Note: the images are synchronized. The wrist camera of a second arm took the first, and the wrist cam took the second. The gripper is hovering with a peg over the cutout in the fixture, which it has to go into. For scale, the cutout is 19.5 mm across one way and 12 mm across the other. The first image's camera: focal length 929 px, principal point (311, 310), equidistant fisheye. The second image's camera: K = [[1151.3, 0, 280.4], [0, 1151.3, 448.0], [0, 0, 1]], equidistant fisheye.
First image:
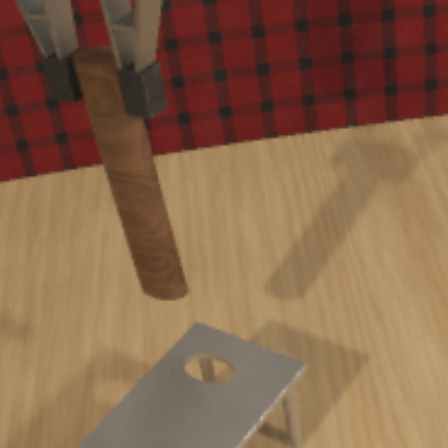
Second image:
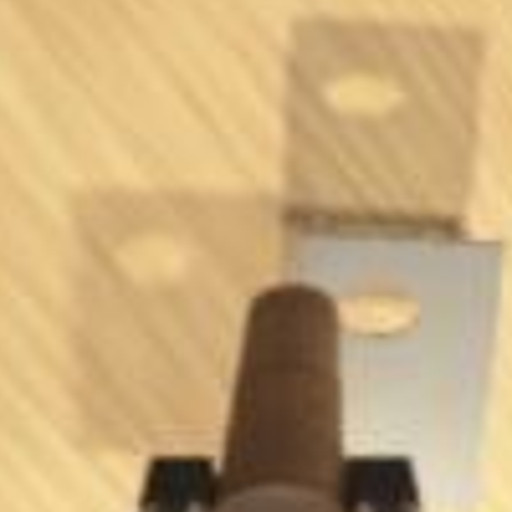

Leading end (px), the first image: (164, 288)
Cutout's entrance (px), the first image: (209, 368)
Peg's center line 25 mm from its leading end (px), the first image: (147, 228)
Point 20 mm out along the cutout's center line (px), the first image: (199, 324)
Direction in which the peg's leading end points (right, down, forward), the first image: [0.12, 0.73, 0.67]
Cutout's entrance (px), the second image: (377, 311)
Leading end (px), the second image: (293, 309)
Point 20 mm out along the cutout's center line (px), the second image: (384, 341)
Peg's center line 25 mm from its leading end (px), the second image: (290, 354)
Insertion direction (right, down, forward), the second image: [0.00, -0.42, 0.91]
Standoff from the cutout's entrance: 22.6 mm
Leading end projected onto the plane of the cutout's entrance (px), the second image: (292, 278)
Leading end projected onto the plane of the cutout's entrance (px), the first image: (176, 337)
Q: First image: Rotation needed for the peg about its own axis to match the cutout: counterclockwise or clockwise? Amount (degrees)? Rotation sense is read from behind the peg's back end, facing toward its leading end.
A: 2.4° clockwise
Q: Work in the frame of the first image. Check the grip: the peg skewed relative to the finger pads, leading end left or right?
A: Right
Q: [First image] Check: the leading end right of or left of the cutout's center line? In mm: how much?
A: 8.5 mm left
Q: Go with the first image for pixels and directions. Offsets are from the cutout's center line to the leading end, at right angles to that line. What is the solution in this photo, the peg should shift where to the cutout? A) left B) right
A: B
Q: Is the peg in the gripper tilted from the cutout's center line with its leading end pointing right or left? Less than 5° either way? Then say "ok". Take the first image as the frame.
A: ok
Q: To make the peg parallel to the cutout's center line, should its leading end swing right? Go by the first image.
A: No
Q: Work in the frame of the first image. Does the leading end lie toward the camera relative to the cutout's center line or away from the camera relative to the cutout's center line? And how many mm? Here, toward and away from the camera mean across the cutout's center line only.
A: 18.5 mm away
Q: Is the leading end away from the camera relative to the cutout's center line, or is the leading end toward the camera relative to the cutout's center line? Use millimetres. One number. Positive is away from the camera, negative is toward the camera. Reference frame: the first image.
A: 18.5
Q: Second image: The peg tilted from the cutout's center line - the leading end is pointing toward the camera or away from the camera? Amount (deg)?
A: 0.9° toward
